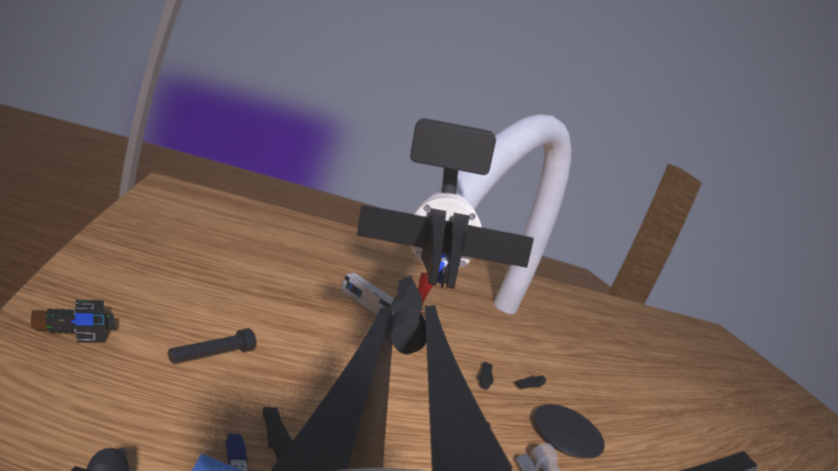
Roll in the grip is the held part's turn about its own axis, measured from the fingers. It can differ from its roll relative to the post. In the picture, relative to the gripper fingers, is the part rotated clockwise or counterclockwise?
It's rotated counterclockwise.
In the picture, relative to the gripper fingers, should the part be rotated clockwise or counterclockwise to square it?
It should be rotated clockwise.
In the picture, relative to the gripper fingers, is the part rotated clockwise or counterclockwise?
It's rotated counterclockwise.
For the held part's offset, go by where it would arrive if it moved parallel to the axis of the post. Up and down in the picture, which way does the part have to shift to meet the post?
Up
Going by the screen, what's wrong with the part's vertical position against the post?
It's low
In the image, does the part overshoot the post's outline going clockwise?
No.
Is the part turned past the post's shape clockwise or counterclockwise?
counterclockwise
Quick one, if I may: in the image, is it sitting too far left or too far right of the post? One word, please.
left
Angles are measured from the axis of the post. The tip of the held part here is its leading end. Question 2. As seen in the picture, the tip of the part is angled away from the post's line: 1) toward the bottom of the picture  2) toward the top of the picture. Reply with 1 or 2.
2
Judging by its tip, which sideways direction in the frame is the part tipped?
Left
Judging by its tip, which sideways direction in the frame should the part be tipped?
Right
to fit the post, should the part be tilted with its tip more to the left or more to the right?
right
